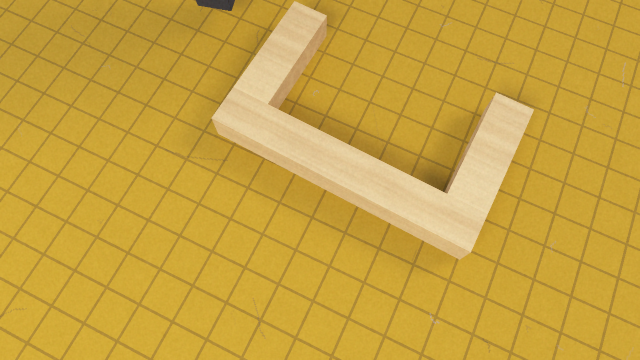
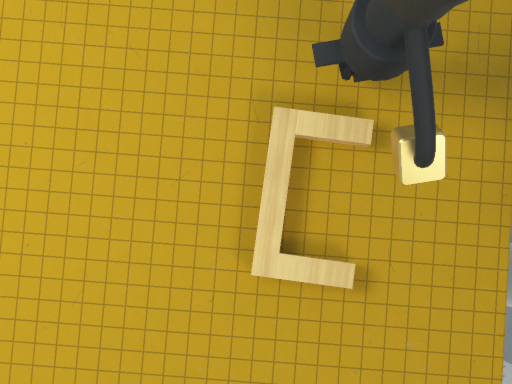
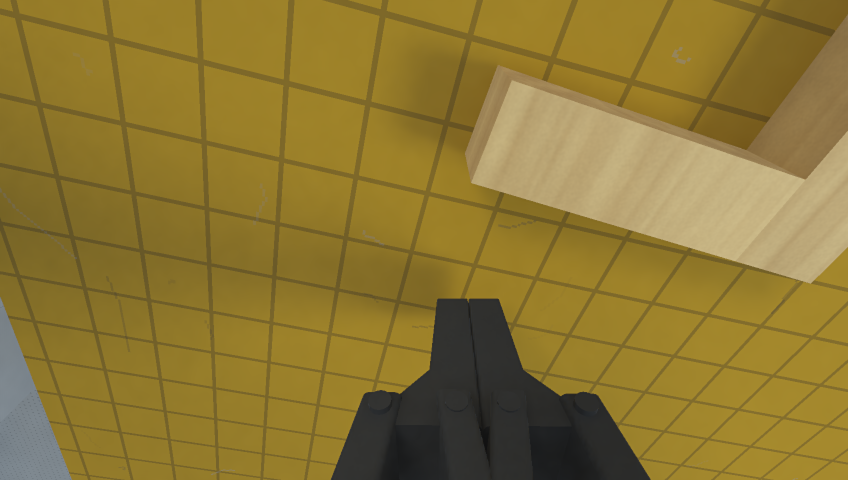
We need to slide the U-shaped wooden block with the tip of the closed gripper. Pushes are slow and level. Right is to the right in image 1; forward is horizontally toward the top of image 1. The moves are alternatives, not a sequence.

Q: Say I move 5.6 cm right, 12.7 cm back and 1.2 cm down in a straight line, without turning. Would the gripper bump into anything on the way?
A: Yes

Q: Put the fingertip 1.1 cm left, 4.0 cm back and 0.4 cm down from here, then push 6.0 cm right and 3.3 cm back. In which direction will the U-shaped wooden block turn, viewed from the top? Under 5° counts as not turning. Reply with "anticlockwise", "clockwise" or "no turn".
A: no turn

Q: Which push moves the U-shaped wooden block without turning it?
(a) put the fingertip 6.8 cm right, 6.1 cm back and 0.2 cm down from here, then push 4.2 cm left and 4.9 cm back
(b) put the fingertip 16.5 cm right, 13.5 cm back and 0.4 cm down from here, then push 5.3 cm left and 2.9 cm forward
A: (b)

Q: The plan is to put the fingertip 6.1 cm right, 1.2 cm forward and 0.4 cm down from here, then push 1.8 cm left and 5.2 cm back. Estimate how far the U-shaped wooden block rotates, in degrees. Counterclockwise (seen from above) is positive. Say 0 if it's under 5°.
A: 15

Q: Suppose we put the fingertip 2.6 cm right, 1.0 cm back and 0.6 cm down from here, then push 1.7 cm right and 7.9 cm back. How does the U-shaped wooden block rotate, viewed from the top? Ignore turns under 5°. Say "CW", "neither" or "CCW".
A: CCW

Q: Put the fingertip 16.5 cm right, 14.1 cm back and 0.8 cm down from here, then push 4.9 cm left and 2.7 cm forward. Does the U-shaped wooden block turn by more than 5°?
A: No

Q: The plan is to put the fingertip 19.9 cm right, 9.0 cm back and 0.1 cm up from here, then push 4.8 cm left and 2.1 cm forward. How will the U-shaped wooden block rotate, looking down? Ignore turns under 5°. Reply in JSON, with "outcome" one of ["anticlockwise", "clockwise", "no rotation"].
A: {"outcome": "anticlockwise"}

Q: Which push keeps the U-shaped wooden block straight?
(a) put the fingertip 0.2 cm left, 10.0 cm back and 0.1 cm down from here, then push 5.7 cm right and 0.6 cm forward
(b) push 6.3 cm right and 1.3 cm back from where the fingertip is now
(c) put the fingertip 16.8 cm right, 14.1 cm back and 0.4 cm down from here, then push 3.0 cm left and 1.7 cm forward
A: (c)

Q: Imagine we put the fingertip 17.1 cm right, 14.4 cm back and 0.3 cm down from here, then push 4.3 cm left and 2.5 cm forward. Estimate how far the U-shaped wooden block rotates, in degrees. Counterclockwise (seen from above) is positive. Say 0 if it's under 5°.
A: 0

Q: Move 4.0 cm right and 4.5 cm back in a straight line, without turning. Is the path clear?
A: No.
